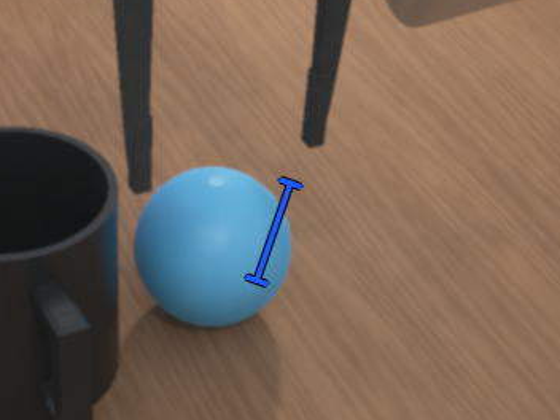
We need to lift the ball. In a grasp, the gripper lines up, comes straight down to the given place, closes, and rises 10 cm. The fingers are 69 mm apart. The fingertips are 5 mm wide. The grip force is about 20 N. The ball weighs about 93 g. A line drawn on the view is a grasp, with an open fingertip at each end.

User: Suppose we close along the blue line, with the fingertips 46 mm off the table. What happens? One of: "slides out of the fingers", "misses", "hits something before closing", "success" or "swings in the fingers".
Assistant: slides out of the fingers
